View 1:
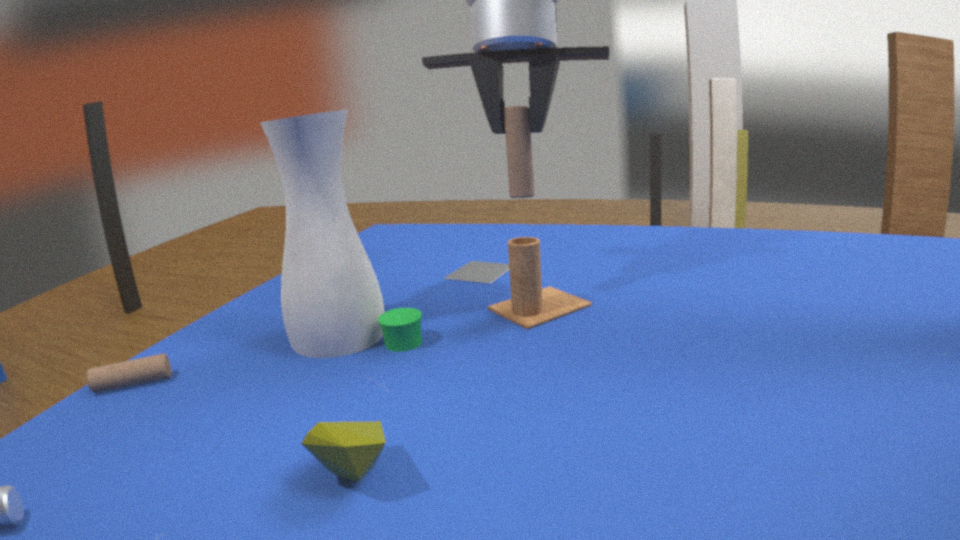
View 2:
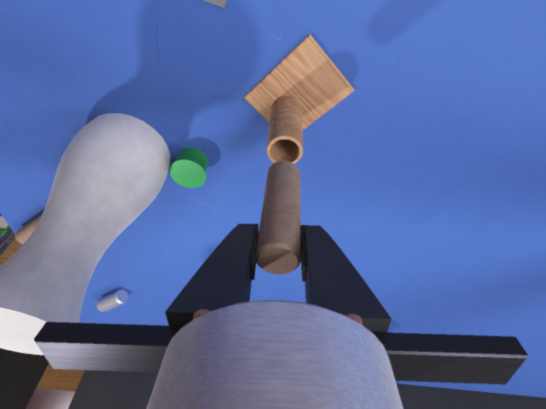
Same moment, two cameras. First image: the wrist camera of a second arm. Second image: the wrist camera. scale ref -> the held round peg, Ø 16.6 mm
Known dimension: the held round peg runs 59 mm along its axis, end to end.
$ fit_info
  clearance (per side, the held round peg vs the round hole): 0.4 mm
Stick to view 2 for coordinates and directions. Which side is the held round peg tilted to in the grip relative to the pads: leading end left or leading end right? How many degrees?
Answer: right, 2°

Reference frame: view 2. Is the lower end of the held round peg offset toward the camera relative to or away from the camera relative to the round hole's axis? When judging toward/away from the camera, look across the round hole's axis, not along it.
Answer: toward

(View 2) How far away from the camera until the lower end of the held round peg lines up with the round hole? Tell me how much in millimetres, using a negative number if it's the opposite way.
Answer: +6

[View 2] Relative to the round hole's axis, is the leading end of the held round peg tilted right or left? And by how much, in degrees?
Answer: right, 1°

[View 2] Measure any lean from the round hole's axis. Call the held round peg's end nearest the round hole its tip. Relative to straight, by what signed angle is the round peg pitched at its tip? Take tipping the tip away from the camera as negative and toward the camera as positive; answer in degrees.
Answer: -7°

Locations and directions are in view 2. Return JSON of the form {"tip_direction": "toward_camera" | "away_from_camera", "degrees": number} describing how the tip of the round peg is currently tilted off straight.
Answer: {"tip_direction": "away_from_camera", "degrees": 7}

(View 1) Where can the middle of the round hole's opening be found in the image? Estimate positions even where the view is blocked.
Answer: [523, 240]

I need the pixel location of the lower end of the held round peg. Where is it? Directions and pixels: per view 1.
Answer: [522, 197]

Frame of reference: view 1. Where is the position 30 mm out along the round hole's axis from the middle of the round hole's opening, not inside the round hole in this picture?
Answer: [521, 196]

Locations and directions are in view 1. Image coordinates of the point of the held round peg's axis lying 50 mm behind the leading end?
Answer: [517, 121]

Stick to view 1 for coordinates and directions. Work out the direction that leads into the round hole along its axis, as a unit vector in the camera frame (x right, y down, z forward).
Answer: [0.08, 0.95, 0.31]

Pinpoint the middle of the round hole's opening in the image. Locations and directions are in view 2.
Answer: [284, 151]

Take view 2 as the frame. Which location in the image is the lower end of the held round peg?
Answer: [283, 173]

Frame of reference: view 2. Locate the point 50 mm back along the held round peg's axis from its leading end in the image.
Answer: [279, 243]

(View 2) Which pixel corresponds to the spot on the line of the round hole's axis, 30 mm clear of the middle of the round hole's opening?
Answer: [283, 185]

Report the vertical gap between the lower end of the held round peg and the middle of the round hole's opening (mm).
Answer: 28 mm

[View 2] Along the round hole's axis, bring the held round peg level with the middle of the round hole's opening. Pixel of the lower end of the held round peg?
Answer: [284, 142]

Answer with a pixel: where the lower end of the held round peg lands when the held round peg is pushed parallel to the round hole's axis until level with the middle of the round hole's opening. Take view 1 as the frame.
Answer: [524, 238]

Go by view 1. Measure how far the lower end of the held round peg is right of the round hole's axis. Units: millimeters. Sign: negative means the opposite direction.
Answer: +1
